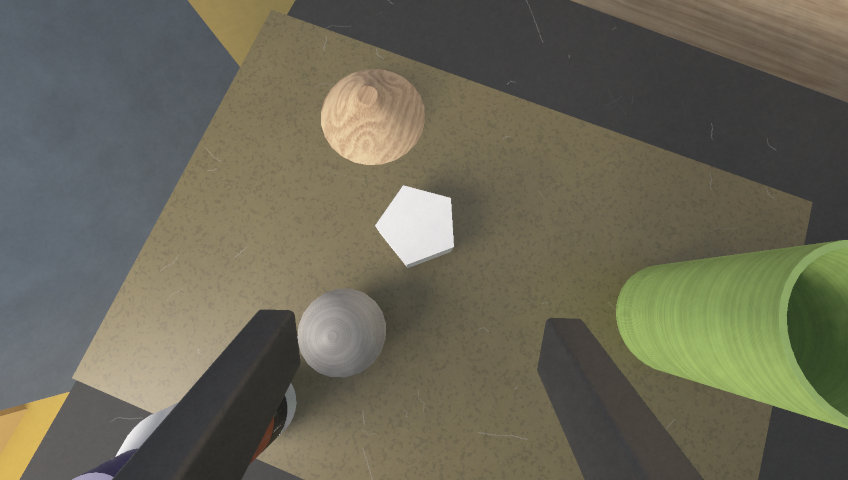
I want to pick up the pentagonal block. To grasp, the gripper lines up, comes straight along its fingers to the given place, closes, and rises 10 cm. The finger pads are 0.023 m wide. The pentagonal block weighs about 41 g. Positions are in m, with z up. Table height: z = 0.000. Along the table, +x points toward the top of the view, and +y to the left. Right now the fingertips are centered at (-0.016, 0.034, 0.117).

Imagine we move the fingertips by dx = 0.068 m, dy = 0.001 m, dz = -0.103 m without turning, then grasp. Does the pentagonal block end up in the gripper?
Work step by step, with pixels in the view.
Open fingertips: (358, 215) and (479, 219)
Their height above the table: 0.014 m
Way in: clear.
The fingers overlap it by 0.019 m from their tips.
Width at the pads: 0.050 m
Once gripped, the pads press on it head-on.
Weight: about 41 g
Center of mass: (418, 227)
The pads can hold that.
Answer: Yes.
